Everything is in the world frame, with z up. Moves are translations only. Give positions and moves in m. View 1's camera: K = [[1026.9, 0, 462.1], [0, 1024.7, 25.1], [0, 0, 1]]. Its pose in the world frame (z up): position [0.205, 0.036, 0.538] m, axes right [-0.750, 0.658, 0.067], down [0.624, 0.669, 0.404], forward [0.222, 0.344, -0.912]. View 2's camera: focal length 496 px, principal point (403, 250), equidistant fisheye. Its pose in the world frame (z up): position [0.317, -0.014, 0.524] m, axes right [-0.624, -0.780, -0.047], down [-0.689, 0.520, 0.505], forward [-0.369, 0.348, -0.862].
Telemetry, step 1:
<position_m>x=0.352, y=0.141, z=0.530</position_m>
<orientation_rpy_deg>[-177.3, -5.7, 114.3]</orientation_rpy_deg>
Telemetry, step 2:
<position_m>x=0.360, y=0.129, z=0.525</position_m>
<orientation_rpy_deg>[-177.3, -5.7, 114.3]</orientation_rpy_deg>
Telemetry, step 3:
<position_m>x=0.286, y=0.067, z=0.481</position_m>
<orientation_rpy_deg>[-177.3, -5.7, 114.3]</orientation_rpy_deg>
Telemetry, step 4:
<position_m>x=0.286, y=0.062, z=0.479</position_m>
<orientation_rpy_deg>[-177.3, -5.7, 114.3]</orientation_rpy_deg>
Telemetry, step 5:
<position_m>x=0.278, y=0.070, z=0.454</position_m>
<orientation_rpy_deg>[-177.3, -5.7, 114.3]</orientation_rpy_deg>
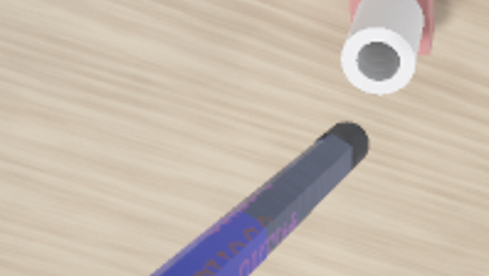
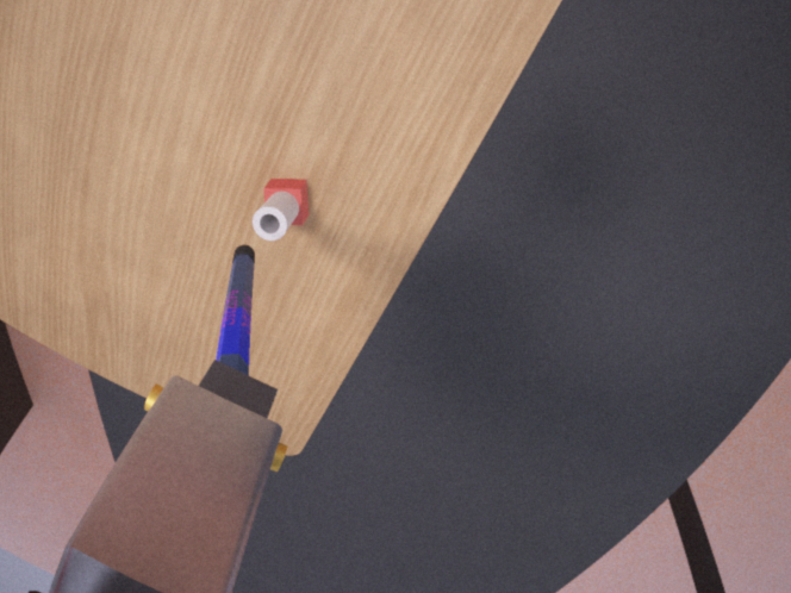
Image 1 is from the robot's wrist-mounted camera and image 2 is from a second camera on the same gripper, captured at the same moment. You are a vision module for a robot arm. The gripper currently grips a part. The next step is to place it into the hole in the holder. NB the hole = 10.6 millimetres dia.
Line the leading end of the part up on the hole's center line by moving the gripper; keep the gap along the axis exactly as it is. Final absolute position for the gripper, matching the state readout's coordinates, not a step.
x=0.277, y=0.071, z=0.454
